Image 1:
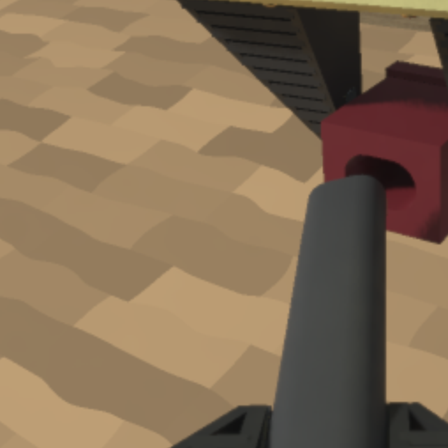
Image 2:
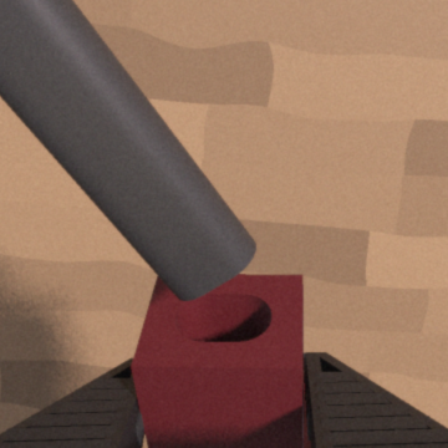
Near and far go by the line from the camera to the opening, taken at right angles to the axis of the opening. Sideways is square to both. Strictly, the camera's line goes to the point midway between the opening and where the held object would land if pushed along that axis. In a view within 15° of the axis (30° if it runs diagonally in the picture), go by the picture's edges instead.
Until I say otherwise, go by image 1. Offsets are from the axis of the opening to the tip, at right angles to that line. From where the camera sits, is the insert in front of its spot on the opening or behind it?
in front

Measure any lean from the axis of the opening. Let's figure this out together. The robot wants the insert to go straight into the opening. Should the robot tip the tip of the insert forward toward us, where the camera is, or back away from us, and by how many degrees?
Forward toward us, 21 degrees.

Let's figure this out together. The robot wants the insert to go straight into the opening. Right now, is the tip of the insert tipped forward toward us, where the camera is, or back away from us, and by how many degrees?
Back away from us, 21 degrees.

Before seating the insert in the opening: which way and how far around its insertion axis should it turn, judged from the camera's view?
clockwise 13°

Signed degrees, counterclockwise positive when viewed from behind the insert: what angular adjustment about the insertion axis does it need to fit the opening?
-13

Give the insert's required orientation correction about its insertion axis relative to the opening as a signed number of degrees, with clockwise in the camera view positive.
13°

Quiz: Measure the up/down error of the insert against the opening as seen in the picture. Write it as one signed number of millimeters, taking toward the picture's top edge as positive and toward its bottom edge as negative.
+1.6 mm

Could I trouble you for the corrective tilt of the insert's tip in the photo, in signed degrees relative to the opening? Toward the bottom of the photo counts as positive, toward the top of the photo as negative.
+20°

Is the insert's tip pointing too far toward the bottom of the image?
No

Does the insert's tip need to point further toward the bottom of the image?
Yes
